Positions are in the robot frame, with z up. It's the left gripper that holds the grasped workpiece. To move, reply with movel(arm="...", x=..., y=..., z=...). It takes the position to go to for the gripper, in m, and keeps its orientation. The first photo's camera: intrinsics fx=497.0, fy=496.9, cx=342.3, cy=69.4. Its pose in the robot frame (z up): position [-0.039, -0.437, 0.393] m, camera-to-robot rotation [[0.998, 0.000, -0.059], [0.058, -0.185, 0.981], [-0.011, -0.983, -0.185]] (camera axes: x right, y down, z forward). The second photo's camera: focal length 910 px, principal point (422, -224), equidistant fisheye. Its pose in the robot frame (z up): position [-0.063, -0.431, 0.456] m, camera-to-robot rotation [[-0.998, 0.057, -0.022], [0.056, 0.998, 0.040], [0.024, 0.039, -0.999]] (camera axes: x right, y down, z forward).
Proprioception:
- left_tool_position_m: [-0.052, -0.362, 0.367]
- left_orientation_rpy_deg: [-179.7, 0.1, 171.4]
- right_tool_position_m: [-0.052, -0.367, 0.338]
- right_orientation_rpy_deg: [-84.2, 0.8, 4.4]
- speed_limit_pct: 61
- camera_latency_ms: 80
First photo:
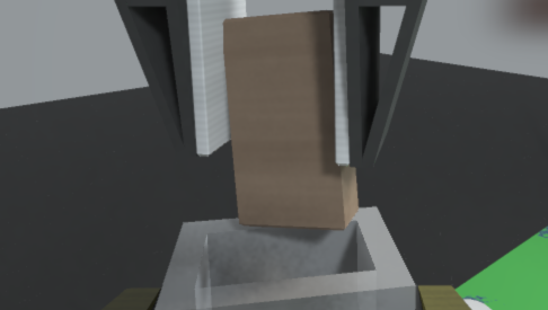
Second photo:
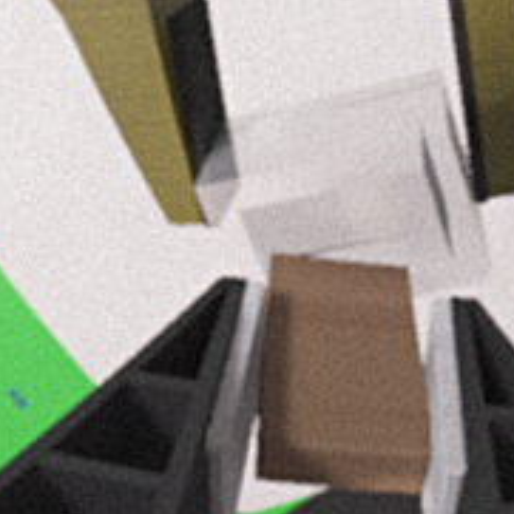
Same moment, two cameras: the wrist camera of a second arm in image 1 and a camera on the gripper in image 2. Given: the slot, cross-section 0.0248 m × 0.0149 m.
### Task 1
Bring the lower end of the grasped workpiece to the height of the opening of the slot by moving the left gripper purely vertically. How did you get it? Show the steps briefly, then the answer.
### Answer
Now at [-0.052, -0.362, 0.367]
Move by [0.000, 0.000, -0.002]
x: -0.052 + 0.000 = -0.052
y: -0.362 + 0.000 = -0.362
z: 0.367 - 0.002 = 0.365
So: movel(arm="left", x=-0.052, y=-0.362, z=0.365)
